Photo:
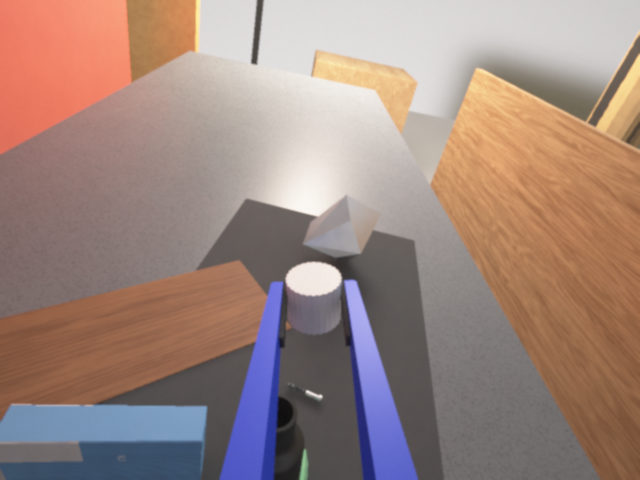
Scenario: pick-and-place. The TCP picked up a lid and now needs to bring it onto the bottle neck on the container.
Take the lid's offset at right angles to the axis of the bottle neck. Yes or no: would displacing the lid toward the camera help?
Yes
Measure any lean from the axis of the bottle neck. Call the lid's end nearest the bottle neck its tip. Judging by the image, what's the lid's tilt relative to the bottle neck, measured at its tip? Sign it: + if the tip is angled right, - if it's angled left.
7°
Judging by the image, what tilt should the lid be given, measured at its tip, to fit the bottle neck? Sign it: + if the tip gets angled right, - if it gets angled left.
-7°
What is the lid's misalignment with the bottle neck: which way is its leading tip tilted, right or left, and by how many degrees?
Right, 7 degrees
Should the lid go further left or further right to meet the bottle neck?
left
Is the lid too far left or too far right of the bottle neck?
right
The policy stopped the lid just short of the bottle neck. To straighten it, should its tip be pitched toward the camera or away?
Its tip should be pitched away from the camera.
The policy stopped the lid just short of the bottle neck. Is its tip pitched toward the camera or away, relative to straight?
Its tip is pitched toward the camera.
